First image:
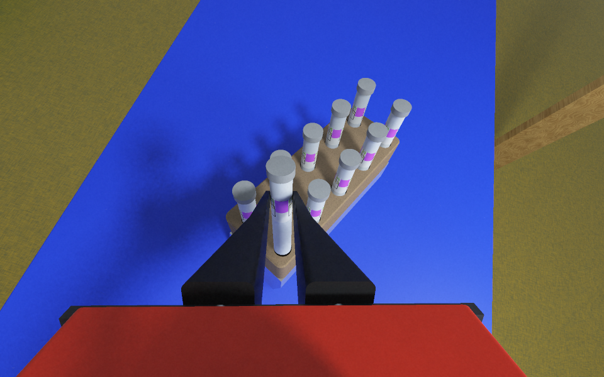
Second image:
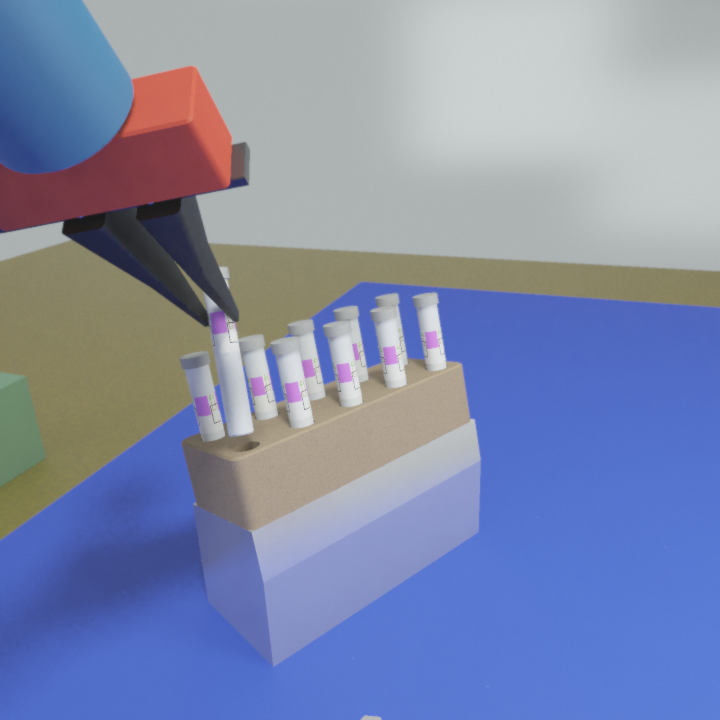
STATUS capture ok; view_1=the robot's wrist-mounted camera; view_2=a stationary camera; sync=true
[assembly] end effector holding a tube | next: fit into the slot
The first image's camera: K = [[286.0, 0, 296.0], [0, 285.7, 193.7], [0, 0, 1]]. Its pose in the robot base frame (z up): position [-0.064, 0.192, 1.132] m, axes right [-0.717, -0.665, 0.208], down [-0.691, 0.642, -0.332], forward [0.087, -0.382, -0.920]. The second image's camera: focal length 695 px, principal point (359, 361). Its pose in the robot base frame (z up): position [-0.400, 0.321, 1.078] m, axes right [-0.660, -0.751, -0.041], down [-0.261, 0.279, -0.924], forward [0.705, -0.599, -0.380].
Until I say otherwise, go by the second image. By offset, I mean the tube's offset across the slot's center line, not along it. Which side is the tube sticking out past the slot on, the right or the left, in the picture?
left
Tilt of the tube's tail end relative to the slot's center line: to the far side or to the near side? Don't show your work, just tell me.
Far side
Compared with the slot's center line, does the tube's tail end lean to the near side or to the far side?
Far side
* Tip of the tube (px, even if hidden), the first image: (282, 247)
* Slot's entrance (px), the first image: (282, 247)
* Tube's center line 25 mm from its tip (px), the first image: (282, 232)
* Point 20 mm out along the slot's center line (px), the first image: (282, 240)
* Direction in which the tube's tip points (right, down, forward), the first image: [-0.03, 0.65, 0.76]
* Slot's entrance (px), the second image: (246, 446)
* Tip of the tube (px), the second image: (241, 434)
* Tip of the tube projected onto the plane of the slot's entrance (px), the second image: (244, 448)
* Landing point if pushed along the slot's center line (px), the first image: (282, 250)
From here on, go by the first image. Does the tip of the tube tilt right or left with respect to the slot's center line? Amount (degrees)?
2 degrees right
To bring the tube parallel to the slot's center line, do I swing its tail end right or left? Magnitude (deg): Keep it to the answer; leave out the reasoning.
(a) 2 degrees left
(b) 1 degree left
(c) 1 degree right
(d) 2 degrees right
d
